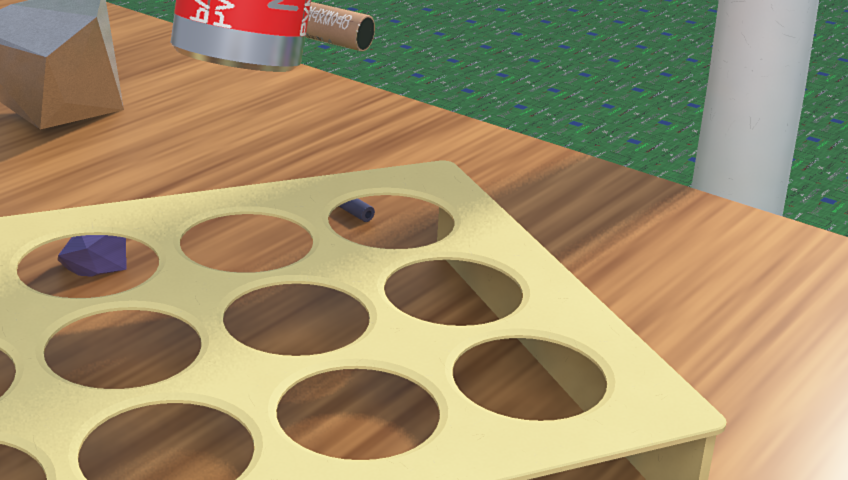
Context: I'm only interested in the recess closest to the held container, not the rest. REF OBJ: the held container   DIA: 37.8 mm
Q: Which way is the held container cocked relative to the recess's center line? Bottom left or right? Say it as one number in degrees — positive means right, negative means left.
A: -9
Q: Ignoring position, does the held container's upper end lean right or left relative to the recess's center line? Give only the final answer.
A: Right
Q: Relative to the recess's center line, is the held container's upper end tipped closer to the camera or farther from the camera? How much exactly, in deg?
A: Farther, 12 degrees
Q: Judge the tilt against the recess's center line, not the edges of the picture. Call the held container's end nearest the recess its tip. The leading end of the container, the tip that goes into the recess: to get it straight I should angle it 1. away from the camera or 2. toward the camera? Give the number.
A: 1
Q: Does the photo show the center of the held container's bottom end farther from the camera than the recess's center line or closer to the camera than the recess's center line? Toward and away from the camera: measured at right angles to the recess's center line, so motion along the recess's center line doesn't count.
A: Farther
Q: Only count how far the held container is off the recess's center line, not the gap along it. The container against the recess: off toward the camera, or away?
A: away
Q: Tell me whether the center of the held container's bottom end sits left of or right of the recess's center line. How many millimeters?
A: Left, 2.8 mm
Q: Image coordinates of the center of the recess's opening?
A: (246, 238)
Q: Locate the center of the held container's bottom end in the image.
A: (235, 59)
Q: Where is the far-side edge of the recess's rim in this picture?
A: (246, 209)
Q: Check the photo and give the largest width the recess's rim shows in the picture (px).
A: 133 px
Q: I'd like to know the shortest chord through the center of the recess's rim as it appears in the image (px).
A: 60 px
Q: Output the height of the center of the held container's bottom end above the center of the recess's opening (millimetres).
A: 54.9 mm
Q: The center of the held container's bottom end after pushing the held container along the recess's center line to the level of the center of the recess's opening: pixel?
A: (237, 228)
